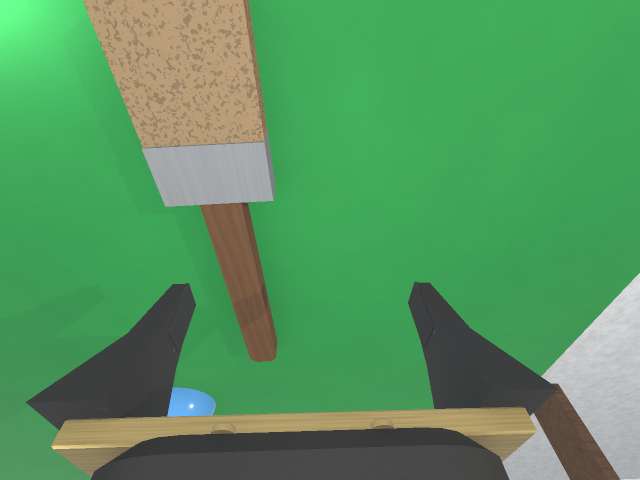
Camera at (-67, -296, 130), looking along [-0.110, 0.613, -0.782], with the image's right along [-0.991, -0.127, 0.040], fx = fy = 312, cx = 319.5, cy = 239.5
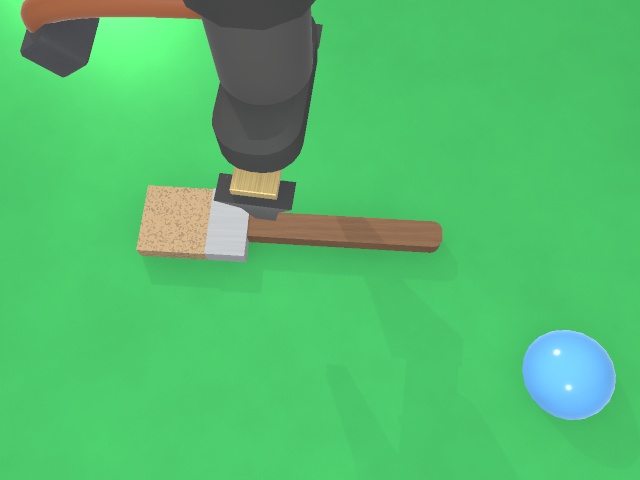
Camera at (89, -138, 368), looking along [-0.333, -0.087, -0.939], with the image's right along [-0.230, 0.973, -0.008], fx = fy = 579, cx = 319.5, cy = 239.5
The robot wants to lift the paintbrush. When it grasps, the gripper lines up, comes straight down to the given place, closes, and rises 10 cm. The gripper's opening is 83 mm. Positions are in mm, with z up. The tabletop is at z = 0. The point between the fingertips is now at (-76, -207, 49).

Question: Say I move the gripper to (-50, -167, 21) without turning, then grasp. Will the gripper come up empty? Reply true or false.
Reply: true

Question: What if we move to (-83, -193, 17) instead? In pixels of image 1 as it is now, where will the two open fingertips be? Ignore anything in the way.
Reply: (230, 263) and (399, 263)

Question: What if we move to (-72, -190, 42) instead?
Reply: (191, 306) and (384, 304)

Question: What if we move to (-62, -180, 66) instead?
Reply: (151, 371) and (367, 366)

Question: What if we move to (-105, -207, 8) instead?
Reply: (278, 233) and (445, 233)

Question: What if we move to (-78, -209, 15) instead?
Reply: (217, 234) and (396, 234)

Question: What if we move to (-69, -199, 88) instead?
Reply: (131, 411) and (414, 404)

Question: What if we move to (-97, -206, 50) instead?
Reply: (250, 301) and (463, 298)
